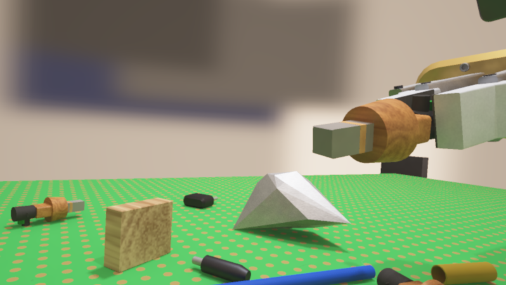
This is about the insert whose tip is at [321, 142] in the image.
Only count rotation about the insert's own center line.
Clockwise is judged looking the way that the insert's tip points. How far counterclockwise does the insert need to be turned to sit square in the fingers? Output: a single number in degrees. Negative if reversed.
-7.4
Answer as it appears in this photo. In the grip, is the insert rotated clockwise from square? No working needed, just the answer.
yes
